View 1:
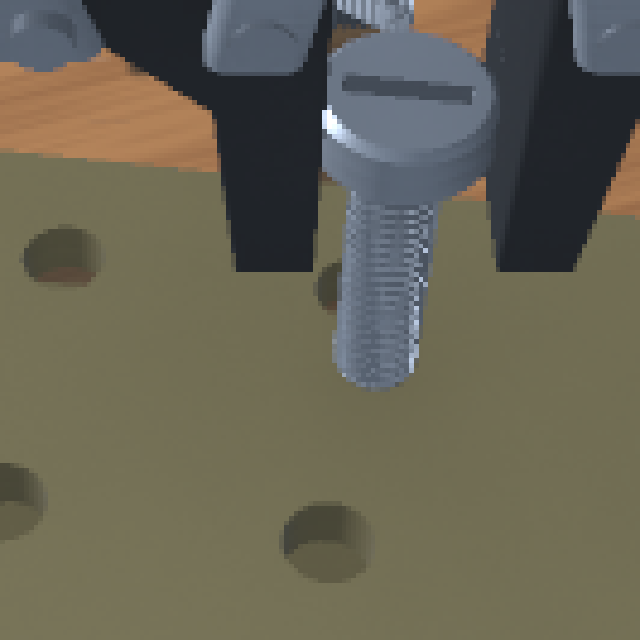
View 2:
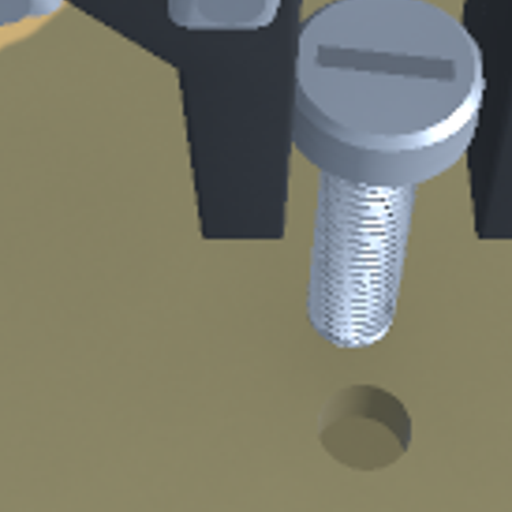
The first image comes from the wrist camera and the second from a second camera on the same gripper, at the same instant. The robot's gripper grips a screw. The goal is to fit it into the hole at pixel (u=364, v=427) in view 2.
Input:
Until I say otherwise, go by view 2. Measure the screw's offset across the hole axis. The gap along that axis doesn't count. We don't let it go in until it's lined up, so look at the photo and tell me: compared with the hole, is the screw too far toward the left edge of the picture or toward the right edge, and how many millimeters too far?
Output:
Toward the left edge, 3.0 mm

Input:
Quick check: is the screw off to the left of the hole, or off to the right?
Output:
It's off to the left.

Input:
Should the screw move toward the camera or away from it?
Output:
toward

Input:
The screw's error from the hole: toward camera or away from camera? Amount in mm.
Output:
Away from camera, 10.0 mm.

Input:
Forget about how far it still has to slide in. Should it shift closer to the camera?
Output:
Yes
